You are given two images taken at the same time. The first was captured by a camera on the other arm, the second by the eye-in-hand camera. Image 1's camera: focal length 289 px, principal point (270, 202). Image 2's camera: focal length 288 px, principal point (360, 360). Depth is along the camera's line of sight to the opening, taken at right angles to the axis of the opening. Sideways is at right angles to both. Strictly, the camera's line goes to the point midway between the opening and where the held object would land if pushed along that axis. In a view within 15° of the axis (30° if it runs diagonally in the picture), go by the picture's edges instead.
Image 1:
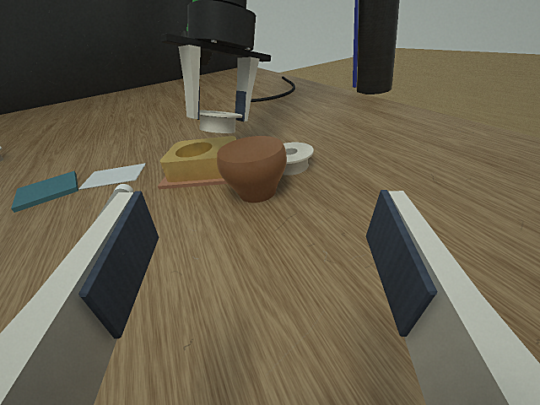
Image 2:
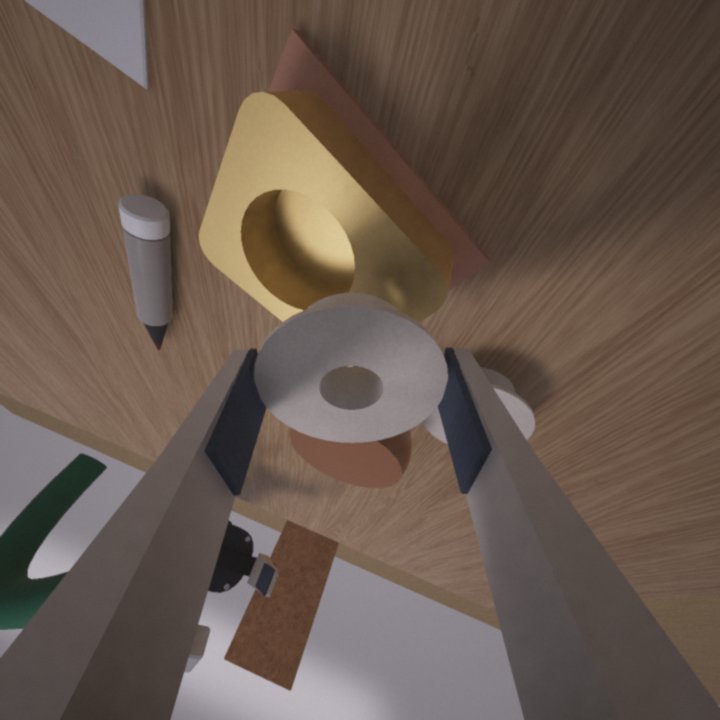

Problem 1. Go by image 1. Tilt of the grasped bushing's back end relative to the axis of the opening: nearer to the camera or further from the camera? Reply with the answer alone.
Further
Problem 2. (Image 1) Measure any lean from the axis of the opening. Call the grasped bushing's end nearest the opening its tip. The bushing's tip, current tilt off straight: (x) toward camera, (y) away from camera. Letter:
x
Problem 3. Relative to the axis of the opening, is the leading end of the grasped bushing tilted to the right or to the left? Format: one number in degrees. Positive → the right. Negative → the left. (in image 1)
-15.9
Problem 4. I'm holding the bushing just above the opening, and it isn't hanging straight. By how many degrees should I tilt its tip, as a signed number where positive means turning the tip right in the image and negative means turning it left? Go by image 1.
15.9°
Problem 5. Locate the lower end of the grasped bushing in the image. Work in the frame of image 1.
(217, 130)
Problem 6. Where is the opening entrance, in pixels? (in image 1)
(193, 149)
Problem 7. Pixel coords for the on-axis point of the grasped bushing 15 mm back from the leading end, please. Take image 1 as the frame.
(218, 115)
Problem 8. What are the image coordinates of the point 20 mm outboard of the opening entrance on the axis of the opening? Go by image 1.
(188, 131)
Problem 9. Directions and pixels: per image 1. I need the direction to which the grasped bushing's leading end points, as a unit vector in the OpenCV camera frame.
[-0.10, 0.93, 0.34]
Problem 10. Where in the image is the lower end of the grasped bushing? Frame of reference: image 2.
(352, 346)
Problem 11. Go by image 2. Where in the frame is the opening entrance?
(296, 259)
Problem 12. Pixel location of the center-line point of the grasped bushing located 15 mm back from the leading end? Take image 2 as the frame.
(351, 381)
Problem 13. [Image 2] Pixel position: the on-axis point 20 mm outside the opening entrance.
(263, 289)
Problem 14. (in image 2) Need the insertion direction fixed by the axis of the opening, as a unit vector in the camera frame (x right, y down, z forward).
[0.31, -0.66, 0.69]
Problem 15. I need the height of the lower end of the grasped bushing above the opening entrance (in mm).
17.0 mm
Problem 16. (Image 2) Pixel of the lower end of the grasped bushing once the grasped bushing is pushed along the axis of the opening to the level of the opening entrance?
(368, 315)
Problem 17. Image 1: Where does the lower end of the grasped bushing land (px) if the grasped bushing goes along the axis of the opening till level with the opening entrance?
(221, 145)
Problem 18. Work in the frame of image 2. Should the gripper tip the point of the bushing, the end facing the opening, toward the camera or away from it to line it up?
Toward the camera
